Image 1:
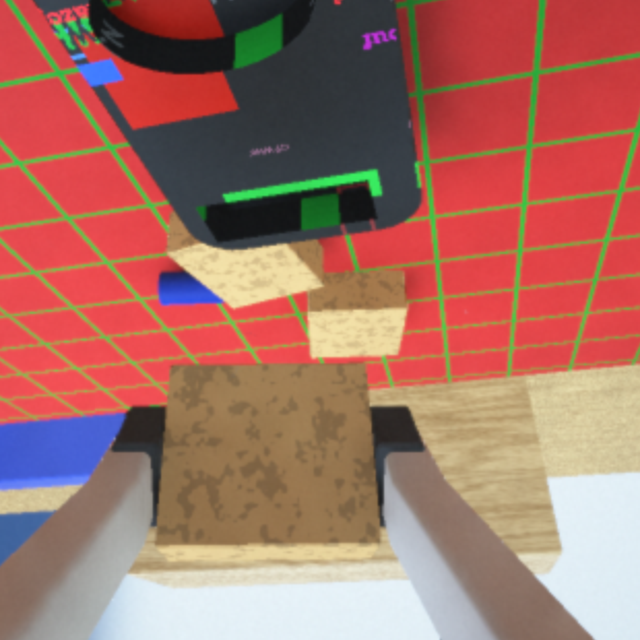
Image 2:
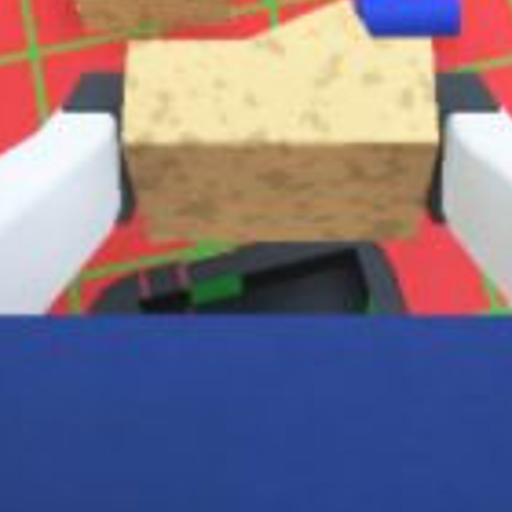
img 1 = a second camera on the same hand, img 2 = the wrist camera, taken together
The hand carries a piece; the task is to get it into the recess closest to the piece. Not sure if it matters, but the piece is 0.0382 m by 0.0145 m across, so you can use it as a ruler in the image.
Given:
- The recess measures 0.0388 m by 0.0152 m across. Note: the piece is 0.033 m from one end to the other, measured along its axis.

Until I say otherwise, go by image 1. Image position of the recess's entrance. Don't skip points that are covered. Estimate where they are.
(288, 213)
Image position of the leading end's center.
(268, 376)
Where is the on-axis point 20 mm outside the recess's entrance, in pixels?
(289, 291)
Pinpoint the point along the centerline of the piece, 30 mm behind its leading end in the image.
(269, 535)
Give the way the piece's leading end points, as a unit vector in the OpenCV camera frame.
[-0.01, -0.83, 0.56]
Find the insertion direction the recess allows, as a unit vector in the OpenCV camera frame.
[-0.01, -0.83, 0.55]
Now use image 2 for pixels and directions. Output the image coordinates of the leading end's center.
(282, 196)
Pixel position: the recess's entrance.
(258, 313)
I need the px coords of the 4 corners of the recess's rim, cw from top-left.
(138, 299), (355, 246), (380, 328), (156, 385)
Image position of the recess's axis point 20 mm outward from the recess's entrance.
(255, 273)
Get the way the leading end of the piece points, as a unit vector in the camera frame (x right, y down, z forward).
[0.01, 0.48, 0.88]
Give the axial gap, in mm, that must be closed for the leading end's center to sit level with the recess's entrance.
37 mm
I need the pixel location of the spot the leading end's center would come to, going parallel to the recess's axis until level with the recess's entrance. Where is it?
(284, 280)
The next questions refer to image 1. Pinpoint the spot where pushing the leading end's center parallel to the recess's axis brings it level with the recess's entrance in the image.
(269, 227)
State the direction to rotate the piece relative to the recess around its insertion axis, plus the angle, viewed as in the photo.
counterclockwise, 14°
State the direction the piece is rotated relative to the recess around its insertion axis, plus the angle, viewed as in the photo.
clockwise, 14°
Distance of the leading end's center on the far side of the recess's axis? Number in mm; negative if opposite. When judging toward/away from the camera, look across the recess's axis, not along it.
+6
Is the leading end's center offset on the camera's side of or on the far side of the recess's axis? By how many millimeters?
Far side, 6 mm
